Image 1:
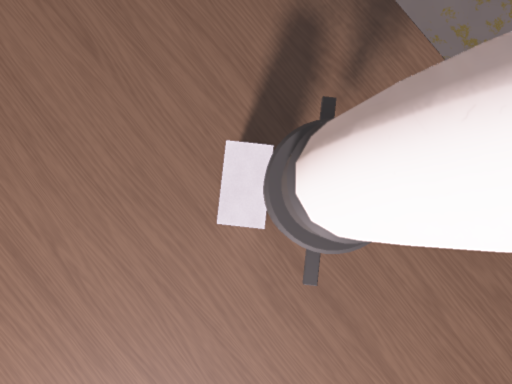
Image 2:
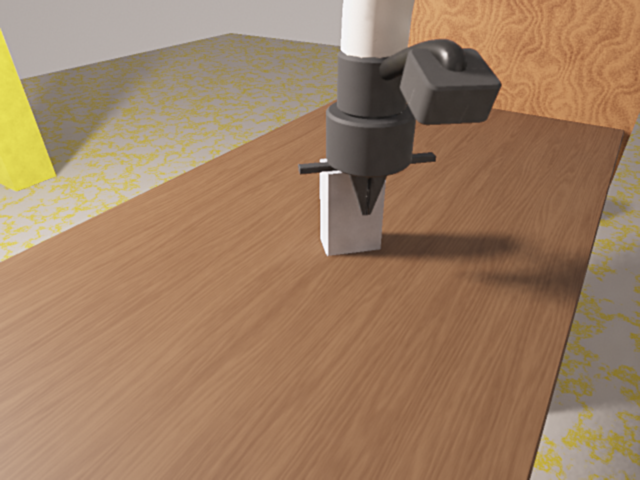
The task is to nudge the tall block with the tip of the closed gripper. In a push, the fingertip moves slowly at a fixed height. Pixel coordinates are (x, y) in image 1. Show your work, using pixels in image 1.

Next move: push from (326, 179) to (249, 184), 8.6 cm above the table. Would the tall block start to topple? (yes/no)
Center of mass: (246, 188)
The push is 8.6 cm up, and the edge of the base is 1.7 cm past the center of mass.
Tipping takes table friction over about 0.2, and most tables have more.
Answer: yes
